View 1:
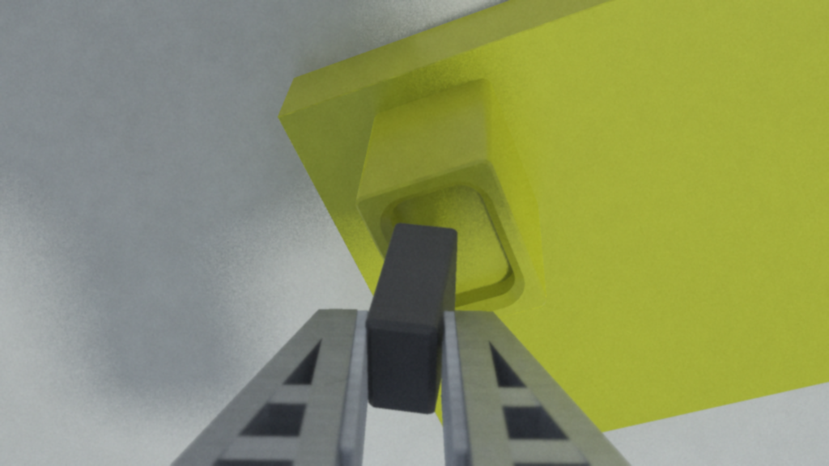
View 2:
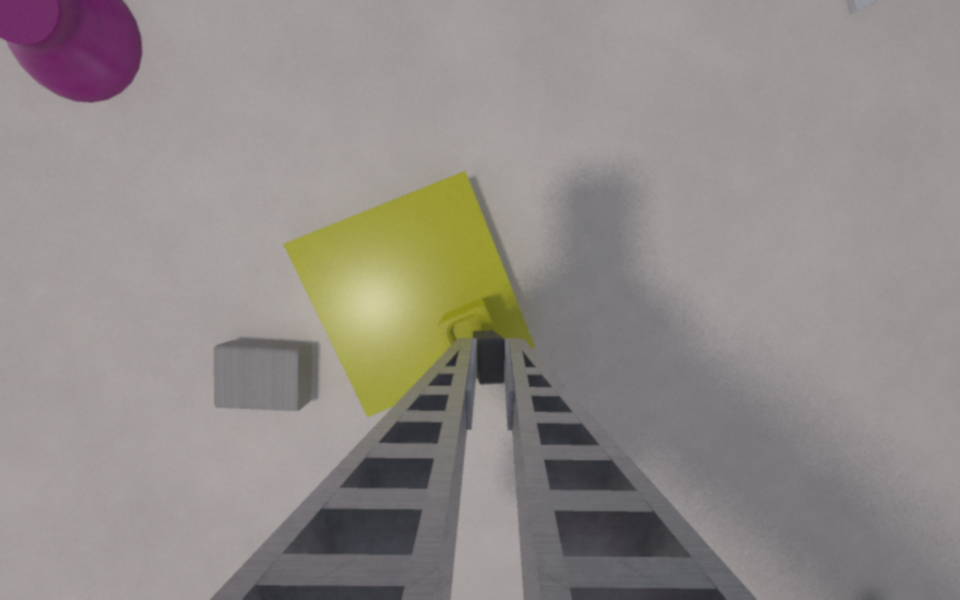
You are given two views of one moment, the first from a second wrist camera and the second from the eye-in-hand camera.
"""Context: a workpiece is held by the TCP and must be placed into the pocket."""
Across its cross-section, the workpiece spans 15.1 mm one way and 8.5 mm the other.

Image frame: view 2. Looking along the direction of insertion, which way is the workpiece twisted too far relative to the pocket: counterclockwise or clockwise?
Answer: clockwise

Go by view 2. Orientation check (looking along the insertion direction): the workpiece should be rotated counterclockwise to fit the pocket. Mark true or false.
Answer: True
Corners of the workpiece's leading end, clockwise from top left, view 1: [401, 224], [452, 229], [449, 305], [402, 300]

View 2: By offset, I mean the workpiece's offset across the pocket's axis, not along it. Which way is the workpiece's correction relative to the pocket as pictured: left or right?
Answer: Left

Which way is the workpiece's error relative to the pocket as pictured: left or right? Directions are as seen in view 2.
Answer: Right
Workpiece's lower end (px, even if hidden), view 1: [426, 266]
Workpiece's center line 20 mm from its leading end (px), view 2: [492, 361]

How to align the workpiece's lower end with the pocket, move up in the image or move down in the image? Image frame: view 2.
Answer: Up
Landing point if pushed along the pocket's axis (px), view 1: [428, 248]
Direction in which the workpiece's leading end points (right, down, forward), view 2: [-0.17, -0.07, 0.98]
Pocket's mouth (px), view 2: [473, 344]

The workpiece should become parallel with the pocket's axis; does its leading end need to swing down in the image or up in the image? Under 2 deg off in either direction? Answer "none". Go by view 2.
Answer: Up

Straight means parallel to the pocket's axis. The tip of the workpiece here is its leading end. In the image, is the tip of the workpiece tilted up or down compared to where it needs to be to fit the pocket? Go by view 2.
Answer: down
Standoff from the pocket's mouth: 4.3 mm
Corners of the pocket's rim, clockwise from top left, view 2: [447, 327], [479, 314], [499, 361], [467, 374]
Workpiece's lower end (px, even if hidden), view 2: [483, 349]
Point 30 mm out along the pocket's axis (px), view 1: [446, 406]
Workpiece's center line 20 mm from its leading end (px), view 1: [401, 368]

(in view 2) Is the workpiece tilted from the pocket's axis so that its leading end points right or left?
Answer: Left
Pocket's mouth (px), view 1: [453, 255]
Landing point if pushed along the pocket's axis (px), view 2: [483, 347]
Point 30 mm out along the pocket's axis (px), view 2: [474, 366]

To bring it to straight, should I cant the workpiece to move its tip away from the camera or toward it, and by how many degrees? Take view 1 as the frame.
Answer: Tip away from the camera, 3°
